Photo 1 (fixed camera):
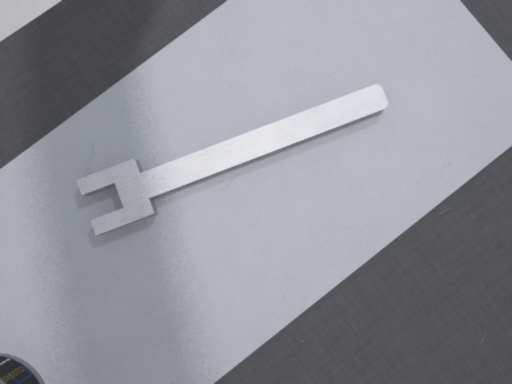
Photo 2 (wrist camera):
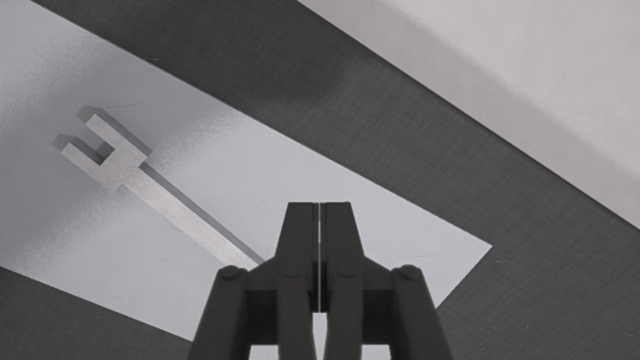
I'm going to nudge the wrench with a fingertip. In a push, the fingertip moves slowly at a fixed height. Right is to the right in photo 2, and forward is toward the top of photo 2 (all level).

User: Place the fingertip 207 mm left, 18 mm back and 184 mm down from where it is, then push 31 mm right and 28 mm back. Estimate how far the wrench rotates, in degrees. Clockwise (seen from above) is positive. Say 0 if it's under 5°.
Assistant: 0
